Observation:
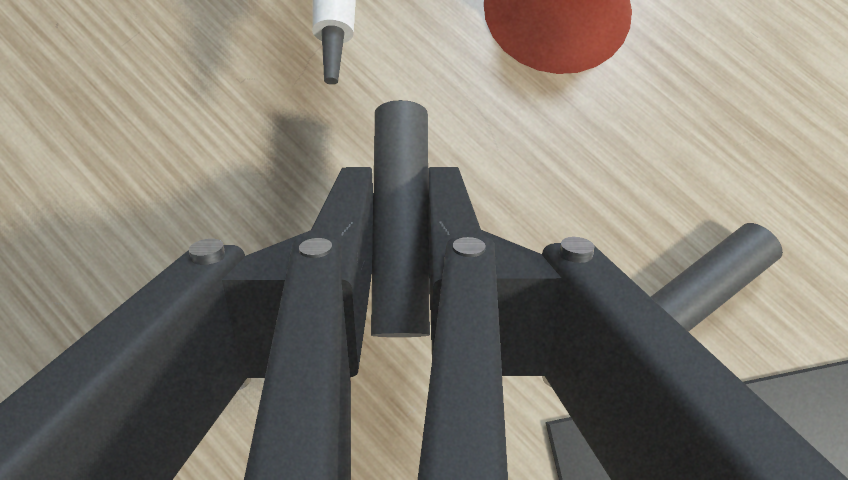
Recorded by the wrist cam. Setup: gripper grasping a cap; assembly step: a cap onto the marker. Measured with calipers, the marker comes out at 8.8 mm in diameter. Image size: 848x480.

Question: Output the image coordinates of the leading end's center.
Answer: (401, 112)
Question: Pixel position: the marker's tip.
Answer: (331, 81)
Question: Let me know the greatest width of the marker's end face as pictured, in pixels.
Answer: 14 px
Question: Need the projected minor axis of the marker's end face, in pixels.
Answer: 7 px
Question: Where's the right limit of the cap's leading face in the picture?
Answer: (427, 113)
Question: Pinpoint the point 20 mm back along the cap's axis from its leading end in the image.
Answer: (400, 202)
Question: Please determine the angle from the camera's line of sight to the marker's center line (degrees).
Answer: 60°
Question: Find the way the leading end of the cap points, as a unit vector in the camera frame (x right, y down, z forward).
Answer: [-0.01, -0.97, 0.25]
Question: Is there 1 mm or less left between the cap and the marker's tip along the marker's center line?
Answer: Yes
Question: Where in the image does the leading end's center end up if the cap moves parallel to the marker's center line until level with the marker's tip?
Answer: (401, 111)
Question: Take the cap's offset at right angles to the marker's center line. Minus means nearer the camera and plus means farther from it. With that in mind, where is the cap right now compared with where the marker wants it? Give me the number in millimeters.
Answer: +11.2 mm
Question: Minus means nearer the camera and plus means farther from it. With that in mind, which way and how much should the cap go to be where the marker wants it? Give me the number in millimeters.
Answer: -11.2 mm
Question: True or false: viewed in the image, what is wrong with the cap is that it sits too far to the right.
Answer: True
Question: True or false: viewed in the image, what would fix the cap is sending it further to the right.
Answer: False
